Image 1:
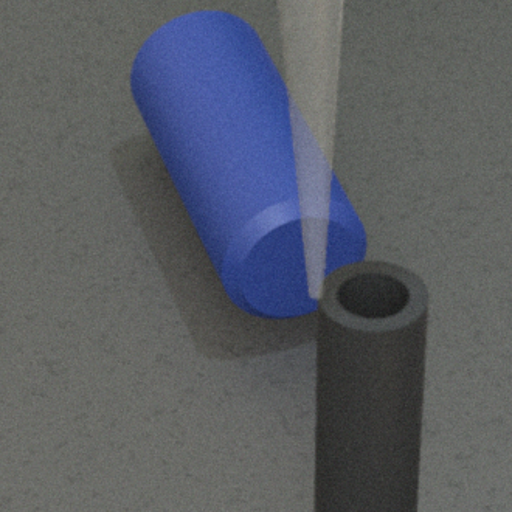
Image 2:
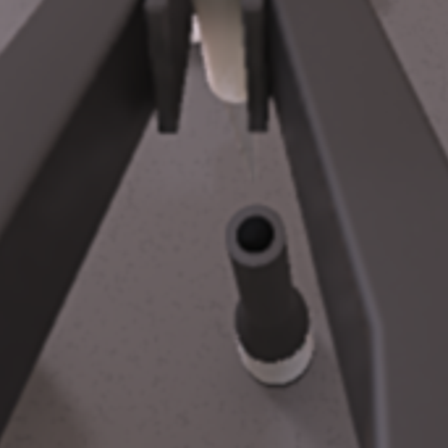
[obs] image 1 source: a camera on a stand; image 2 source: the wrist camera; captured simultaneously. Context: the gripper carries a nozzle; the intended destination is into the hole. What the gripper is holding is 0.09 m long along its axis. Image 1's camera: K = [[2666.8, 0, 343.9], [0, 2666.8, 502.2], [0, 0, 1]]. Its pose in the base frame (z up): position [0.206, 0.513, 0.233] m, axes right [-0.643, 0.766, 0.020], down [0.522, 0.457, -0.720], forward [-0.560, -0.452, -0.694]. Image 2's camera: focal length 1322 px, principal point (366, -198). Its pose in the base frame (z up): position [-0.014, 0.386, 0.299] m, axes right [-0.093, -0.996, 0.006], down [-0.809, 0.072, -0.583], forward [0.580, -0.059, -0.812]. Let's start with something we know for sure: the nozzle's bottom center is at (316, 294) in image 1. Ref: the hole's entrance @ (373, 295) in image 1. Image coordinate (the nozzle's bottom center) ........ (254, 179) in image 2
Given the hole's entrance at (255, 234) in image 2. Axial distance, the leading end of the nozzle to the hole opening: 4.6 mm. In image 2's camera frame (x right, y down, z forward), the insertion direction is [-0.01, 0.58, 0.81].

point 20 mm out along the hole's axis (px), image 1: (379, 116)
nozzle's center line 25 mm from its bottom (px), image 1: (311, 64)
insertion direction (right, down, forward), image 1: [-0.02, 0.72, 0.69]
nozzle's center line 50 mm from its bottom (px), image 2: (231, 37)
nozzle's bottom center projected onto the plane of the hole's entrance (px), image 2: (255, 189)
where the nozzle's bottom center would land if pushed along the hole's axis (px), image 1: (315, 334)
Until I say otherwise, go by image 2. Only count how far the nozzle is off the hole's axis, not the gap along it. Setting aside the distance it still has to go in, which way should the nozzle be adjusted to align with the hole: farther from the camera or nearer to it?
Nearer
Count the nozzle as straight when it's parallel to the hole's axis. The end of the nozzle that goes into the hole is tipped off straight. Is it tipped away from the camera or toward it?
toward
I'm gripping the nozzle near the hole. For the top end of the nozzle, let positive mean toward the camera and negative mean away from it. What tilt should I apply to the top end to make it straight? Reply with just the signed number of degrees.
2
